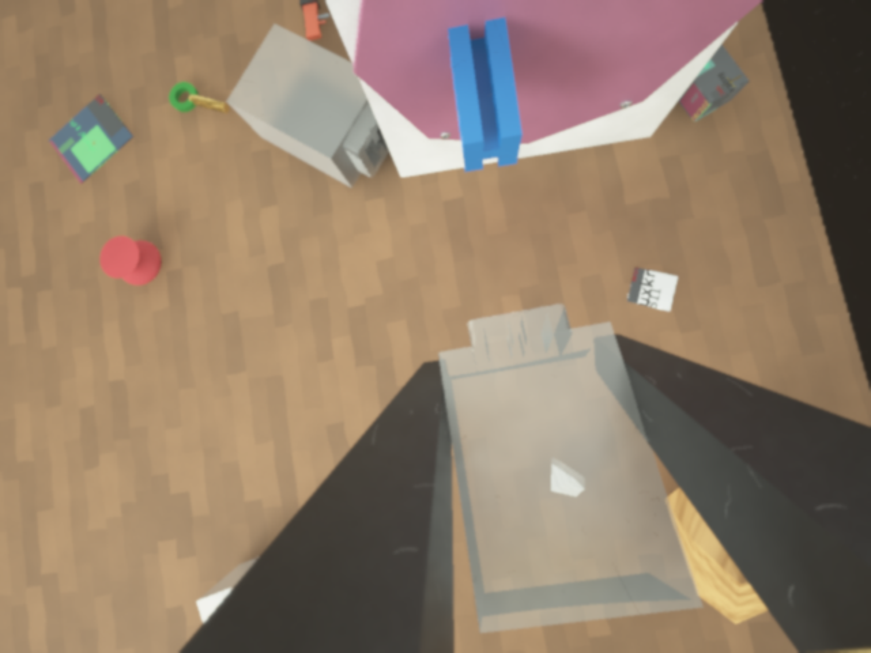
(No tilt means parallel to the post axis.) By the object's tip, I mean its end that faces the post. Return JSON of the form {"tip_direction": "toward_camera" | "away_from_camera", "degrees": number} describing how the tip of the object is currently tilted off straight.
{"tip_direction": "away_from_camera", "degrees": 16}
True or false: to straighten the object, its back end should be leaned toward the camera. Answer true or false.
false
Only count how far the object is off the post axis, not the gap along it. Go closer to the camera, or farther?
Closer.
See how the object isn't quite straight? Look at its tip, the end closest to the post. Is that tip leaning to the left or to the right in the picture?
Left
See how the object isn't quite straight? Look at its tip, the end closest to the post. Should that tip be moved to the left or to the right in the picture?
Right
